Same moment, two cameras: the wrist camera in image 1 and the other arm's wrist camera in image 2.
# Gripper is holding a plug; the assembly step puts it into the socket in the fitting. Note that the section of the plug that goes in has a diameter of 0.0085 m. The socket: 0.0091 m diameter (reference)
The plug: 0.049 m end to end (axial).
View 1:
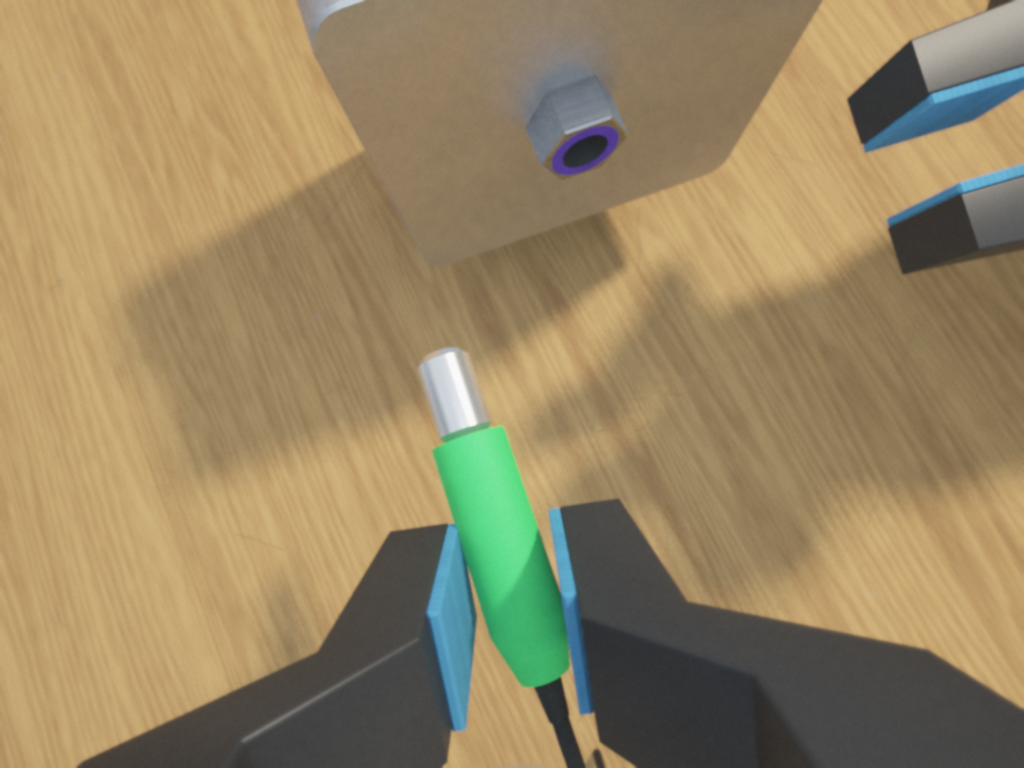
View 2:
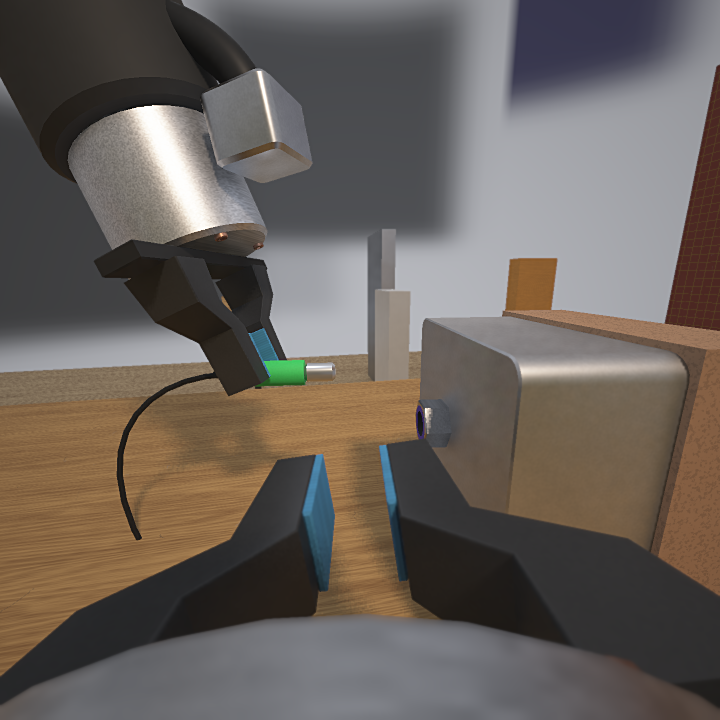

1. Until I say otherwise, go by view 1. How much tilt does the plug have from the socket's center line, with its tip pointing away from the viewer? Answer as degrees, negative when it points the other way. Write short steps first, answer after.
If it were straight, the plug would be seen about 74° from end-on
It's seen about 74° from end-on
Its tail end leans 74 - 74 = 0°
Answer: 0
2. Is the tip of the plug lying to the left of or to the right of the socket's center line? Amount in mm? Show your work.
Tip at (440, 355), socket at (584, 151)
Gap along the axis ≈ 31.3 mm
Pushed straight in, it lands at (384, 184)
Its miss has a component of 198.5 px to the left
Scale that way ≈ 5.63 px/mm
Offset = 198.5 / 5.63 = 35.3 mm
Answer: 35.3 mm left
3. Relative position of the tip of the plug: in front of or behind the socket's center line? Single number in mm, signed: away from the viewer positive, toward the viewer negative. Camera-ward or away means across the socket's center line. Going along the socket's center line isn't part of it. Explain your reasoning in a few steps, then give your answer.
View 1: tip at (440, 355), socket at (584, 151)
View 2: tip at (335, 371), socket at (420, 423)
Let g be the gap along the axis, d the offset away from view 1's camera, and s the offset to the right in view 1
s ≈ -35.3 mm
In view 1 it looks 16.8 mm out along the axis: 0.87 g + 0.48 d + 0.09 s = 16.8
In view 2 it looks -24.7 mm across the axis (down is positive): 0.95 d + 0.3 s = -24.7
Solving: g = 31.2 mm, d = -14.9 mm
Answer: -14.9
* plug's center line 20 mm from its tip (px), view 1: (480, 476)
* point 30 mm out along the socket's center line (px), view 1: (643, 294)
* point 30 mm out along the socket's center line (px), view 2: (338, 426)
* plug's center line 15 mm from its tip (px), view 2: (302, 372)
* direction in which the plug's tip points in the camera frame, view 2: [1.00, -0.02, 0.05]
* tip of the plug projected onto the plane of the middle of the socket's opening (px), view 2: (402, 370)
